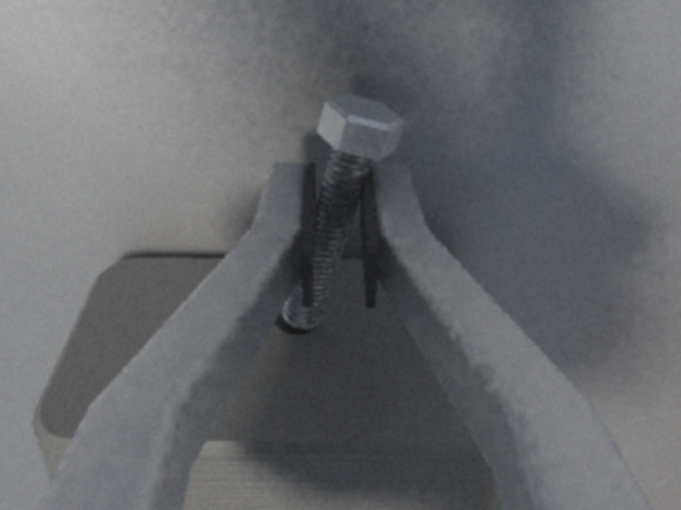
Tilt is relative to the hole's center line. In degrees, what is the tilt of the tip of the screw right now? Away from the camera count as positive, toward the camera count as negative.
-5°
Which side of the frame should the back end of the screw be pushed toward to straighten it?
Left
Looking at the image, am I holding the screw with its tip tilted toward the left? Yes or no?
Yes
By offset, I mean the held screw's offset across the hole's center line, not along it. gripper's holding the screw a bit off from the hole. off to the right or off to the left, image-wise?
to the right
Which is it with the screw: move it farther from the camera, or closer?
Move it farther from the camera, 3.3 mm.
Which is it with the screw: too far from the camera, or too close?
Too close to the camera, 3.3 mm.
